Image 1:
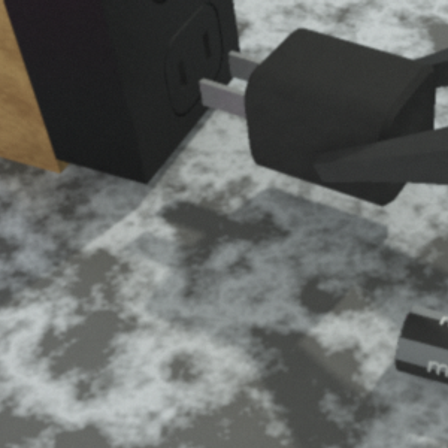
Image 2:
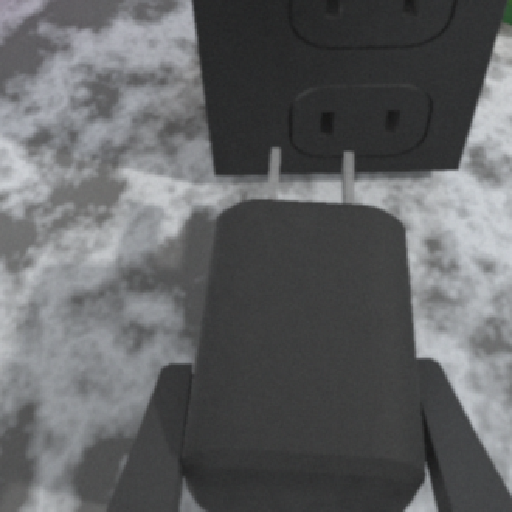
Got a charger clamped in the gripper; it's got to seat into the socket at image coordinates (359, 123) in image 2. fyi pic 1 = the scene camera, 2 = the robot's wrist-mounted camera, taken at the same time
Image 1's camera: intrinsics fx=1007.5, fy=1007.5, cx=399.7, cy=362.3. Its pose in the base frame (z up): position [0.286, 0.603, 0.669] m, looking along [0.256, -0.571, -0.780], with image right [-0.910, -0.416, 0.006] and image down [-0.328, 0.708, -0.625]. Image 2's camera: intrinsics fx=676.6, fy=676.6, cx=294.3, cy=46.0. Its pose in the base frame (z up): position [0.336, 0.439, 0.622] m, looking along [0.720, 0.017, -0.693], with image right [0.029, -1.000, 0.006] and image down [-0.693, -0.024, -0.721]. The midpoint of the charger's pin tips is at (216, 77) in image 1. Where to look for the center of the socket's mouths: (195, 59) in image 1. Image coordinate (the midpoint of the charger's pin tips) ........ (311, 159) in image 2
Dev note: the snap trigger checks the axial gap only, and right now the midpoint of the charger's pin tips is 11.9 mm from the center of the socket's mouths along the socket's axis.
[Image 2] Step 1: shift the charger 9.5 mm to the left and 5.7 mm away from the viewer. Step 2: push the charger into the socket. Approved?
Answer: Not yet. That move goes the wrong way. Tilt the charger's tail end 4° to the right, pivoting on its tip. Move the charger 9.5 mm to the right and 5.7 mm away from the viewer. Then slide it straight in.
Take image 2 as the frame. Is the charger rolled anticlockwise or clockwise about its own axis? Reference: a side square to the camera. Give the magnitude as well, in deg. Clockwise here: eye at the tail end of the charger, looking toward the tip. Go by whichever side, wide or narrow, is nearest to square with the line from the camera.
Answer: 2° clockwise
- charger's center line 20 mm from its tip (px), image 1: (290, 100)
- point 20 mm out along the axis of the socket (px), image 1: (267, 77)
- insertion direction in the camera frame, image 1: [-0.93, -0.28, 0.22]
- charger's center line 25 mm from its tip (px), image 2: (307, 295)
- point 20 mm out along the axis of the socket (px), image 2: (371, 212)
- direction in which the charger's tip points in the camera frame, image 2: [0.04, -0.69, 0.72]
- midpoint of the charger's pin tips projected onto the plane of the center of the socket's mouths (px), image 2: (308, 108)
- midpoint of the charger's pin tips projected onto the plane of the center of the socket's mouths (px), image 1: (171, 66)
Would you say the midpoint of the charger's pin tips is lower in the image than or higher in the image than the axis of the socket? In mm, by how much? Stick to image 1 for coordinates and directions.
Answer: 2.8 mm lower
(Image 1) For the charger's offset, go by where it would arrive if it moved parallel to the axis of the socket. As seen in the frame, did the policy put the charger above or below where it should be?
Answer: Below
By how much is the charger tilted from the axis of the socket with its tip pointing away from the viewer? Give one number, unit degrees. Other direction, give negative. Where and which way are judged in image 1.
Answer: 3
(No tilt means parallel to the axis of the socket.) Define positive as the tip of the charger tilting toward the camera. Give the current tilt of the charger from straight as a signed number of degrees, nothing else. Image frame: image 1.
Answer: -3
